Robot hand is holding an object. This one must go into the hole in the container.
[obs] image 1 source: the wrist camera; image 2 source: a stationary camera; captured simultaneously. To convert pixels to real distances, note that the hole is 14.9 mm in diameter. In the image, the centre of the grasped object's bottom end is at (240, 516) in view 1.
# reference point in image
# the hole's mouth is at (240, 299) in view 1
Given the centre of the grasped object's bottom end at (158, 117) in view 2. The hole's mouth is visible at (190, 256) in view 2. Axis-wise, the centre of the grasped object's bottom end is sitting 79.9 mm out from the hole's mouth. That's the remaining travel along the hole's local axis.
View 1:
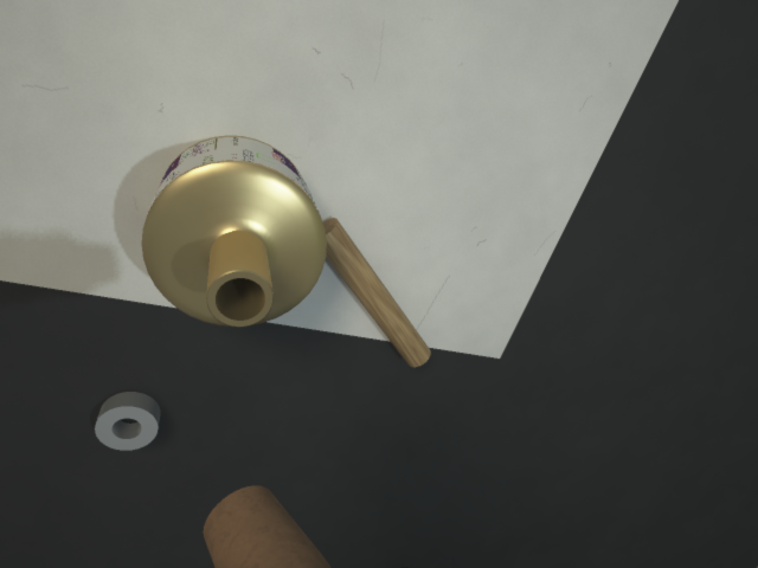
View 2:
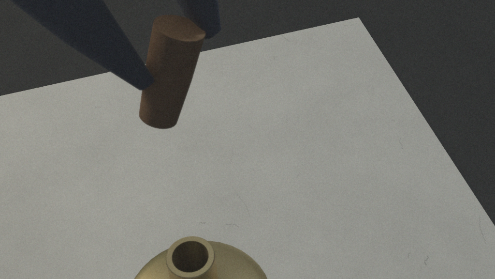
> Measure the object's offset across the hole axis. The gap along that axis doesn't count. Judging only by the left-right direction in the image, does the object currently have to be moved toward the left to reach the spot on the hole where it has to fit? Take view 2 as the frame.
No

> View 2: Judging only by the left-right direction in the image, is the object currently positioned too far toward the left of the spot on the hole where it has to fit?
Yes

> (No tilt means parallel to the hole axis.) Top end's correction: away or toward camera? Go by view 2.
toward

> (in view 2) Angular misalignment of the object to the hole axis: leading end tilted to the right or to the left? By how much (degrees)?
left, 20°

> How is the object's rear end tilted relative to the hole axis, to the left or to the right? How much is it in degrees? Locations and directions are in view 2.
right, 20°

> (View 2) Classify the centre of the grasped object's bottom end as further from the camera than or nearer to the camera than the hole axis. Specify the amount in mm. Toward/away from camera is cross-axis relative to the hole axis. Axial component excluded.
further, 1.4 mm
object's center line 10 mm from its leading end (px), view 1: (265, 562)
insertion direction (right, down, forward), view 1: [-0.25, -0.45, 0.86]
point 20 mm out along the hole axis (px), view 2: (185, 227)
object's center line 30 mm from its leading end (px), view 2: (178, 34)
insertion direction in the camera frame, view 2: [0.04, 0.67, 0.74]
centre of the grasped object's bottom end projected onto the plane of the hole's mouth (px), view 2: (184, 254)
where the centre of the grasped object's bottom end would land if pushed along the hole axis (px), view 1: (235, 294)

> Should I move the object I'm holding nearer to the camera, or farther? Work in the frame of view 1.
I should move it farther.

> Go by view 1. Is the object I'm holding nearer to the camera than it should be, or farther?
It's nearer than it should be.
